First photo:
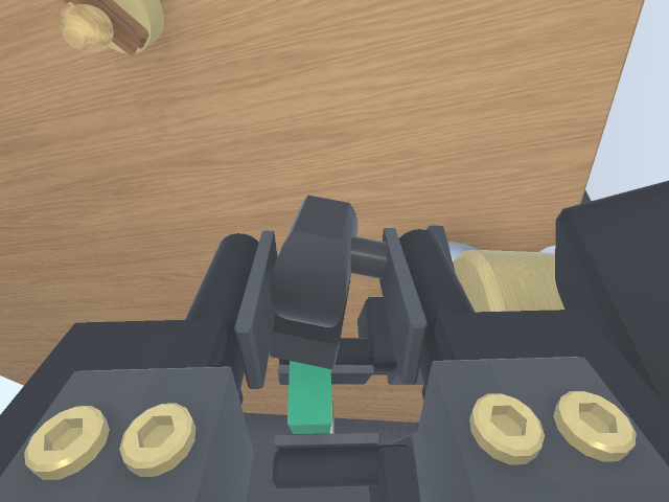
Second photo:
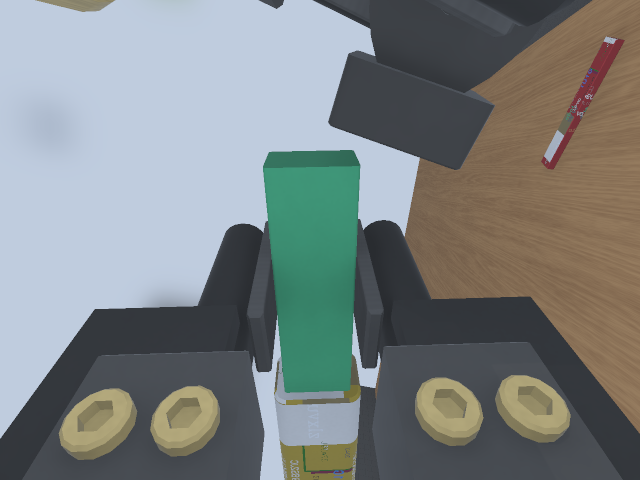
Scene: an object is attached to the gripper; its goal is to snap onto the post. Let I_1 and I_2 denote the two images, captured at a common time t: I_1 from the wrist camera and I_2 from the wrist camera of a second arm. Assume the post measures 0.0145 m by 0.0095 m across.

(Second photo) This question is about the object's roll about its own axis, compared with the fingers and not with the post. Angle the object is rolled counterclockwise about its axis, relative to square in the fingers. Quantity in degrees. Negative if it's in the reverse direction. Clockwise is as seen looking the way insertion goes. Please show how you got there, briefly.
Across its leading end, its midline runs from (334, 115) to (452, 156)
Square in the fingers, that would run from (333, 117) to (450, 153)
So it's rolled about 11° clockwise
Final answer: -11

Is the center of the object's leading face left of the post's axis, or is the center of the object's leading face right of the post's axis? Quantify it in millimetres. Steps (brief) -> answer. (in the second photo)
Leading end at (393, 135), post at (311, 158)
Gap along the axis ≈ 3.2 mm
Pushed straight on, it lands at (391, 156)
Its miss has a component of 79.9 px right
Scale that way ≈ 6.3 px/mm
Offset = 79.9 / 6.3 = 12.7 mm
Final answer: 12.7 mm right

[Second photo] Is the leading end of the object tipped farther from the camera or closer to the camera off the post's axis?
Farther

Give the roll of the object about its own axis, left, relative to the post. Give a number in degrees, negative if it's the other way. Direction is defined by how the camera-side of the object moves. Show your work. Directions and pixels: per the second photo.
Across its leading end, its midline runs from (334, 115) to (452, 156)
Matched to the post, that would run from (333, 118) to (449, 152)
So it's rolled about 12° left
Final answer: 12

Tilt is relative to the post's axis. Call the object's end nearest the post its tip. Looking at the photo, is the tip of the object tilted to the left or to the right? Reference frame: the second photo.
To the left.

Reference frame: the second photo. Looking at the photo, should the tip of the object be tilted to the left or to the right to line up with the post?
To the right.

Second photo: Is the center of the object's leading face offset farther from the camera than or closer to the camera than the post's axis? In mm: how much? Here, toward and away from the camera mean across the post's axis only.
1.6 mm farther

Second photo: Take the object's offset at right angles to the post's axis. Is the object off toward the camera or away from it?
away
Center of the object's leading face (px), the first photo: (309, 327)
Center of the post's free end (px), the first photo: (310, 388)
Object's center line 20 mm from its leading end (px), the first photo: (317, 264)
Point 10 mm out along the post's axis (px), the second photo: (309, 89)
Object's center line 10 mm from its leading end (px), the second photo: (421, 66)
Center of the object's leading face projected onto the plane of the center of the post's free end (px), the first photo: (310, 332)

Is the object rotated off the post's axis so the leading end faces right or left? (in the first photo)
Left

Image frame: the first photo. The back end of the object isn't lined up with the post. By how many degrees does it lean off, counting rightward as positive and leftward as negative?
+7°
